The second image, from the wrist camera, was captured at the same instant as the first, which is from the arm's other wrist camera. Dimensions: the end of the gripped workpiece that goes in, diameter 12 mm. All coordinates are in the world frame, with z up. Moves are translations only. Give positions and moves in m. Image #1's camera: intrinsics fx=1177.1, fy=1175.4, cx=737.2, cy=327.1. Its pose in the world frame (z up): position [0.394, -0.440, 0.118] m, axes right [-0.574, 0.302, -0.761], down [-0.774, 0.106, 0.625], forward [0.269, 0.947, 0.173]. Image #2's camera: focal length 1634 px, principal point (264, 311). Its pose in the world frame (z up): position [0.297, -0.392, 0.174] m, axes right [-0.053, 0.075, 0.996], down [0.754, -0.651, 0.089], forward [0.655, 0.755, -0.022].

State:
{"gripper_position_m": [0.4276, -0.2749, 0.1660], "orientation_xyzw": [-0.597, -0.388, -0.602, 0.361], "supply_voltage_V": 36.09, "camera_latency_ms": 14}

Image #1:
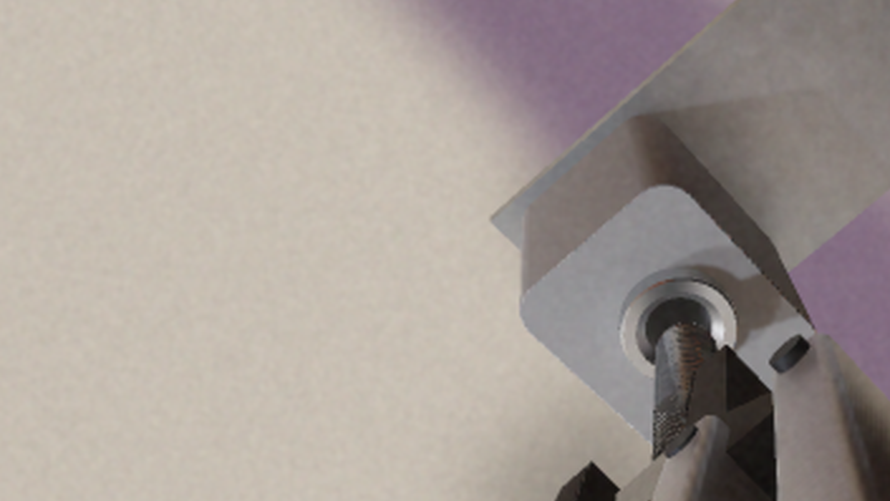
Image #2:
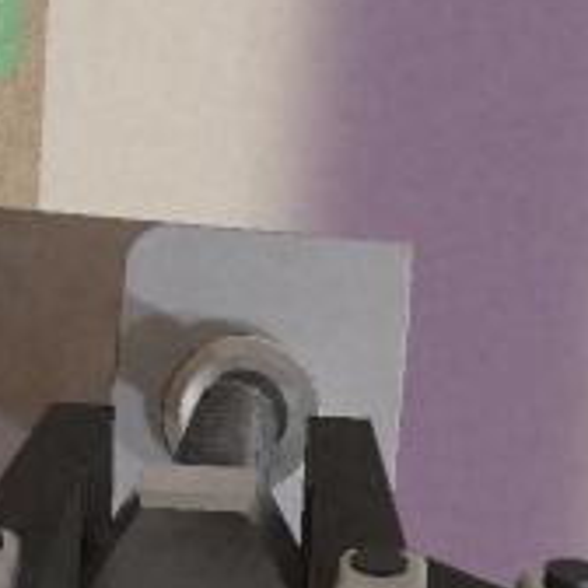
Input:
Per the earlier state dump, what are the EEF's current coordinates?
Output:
[0.4276, -0.2749, 0.1660]
